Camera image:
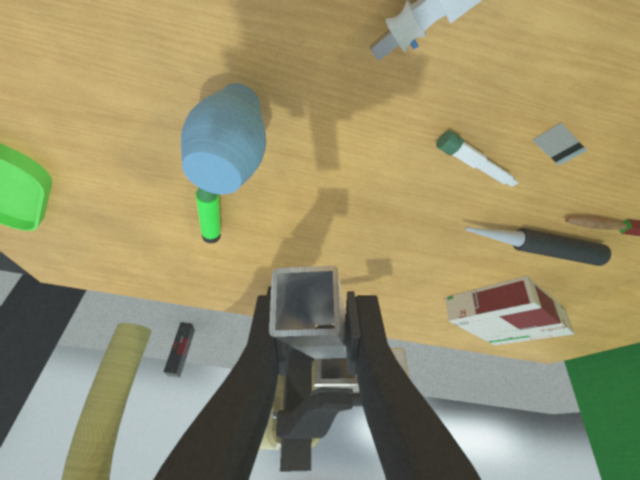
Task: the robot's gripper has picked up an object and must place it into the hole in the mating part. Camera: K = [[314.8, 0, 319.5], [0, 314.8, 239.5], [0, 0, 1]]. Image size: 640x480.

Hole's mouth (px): (337, 360)
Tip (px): (330, 339)
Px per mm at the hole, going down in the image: 2.2
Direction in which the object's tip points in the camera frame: [0.11, 0.41, 0.91]

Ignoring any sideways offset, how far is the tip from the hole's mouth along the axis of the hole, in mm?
Unclear when looking along the axis: probably 10 to 27 mm. A side view would help.
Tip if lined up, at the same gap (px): (337, 349)
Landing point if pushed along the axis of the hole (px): (330, 351)

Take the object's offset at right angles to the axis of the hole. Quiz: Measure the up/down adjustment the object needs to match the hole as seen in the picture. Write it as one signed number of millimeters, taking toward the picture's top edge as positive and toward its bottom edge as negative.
-4 mm

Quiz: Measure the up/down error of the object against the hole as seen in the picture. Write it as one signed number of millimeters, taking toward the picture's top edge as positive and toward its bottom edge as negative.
+4 mm

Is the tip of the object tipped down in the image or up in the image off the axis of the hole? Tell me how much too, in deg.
Up, 9°

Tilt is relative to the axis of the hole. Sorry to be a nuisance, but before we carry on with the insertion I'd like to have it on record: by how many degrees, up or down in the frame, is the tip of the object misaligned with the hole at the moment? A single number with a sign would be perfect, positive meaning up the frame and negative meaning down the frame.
+9°

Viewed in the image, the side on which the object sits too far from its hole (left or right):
Left

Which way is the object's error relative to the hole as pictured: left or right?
Left

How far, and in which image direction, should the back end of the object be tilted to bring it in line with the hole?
4° to the right

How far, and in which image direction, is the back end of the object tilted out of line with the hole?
4° to the left
